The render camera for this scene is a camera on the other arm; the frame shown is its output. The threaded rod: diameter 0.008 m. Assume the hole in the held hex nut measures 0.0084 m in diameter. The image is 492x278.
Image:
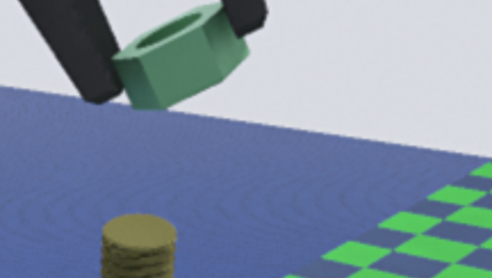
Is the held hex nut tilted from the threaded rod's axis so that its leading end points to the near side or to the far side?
Near side
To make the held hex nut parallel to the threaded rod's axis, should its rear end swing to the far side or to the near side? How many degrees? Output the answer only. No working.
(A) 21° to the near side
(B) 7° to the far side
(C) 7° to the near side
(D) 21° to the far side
C
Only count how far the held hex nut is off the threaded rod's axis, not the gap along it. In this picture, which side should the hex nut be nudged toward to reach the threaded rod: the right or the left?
It should be nudged toward the left.
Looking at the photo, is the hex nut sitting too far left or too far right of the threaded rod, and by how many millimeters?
Too far right, 5 mm
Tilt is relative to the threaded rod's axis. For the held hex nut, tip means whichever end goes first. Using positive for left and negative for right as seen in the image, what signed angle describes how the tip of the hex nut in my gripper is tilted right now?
-27°
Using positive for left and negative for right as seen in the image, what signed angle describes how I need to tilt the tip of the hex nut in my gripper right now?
27°
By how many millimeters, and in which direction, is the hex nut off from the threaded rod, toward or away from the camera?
24 mm away from the camera
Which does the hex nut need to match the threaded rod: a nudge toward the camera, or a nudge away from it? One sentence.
It needs a nudge toward the camera.
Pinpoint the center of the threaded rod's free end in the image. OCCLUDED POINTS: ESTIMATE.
(139, 229)
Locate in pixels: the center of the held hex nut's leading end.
(191, 83)
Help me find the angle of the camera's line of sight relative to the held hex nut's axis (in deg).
77°
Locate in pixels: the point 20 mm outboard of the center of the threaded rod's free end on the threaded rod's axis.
(149, 39)
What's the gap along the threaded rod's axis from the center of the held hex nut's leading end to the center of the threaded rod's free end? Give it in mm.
7 mm
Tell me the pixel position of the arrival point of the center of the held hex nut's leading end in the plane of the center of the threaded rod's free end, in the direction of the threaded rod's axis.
(187, 136)
